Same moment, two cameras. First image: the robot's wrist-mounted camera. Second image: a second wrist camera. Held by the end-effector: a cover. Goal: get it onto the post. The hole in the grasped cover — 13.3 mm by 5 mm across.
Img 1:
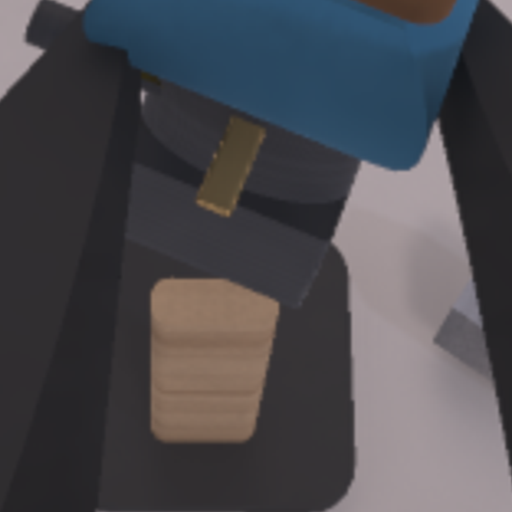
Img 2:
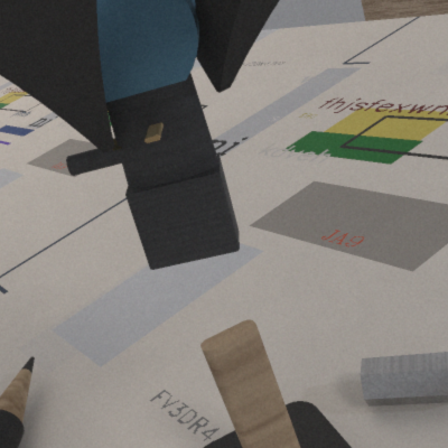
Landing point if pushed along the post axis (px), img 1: (214, 301)
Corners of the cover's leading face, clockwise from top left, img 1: (150, 135), (336, 212), (298, 311), (106, 231)
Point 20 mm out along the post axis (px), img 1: (222, 231)
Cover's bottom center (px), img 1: (222, 221)
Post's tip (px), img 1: (215, 301)

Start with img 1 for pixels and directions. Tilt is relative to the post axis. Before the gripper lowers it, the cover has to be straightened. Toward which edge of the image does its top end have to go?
Left

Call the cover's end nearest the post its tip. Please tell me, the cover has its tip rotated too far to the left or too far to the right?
Too far to the left.

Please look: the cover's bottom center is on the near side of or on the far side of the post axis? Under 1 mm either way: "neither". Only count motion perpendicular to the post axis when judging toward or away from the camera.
neither

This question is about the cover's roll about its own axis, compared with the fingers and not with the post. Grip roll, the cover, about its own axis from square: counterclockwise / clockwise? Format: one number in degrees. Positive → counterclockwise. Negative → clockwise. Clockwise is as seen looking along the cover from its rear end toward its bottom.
-21
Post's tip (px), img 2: (228, 335)
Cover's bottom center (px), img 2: (195, 250)
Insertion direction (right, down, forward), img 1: [-0.05, 0.53, 0.85]
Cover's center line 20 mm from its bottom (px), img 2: (168, 158)
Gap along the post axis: 22.4 mm
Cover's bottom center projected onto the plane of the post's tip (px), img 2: (228, 335)
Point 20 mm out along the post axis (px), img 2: (199, 259)
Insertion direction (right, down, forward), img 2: [0.36, 0.81, 0.46]

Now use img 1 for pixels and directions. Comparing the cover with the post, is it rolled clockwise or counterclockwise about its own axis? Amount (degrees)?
21° clockwise

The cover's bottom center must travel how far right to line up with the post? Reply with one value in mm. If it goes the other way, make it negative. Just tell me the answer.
0.0
